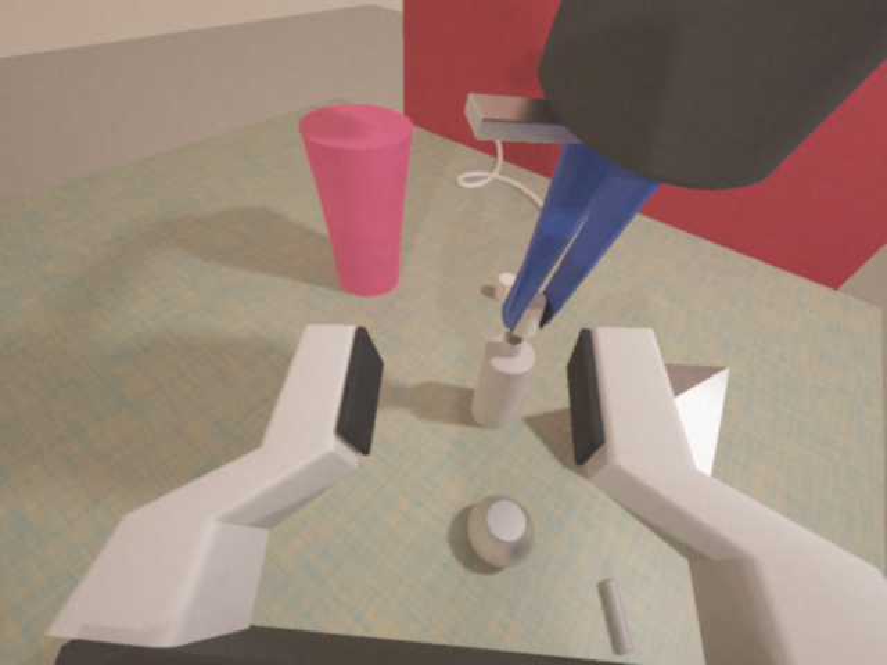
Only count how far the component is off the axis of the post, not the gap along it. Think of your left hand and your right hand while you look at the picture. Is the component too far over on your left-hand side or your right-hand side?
It's too far over on the right-hand side.
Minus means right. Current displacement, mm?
-2 mm
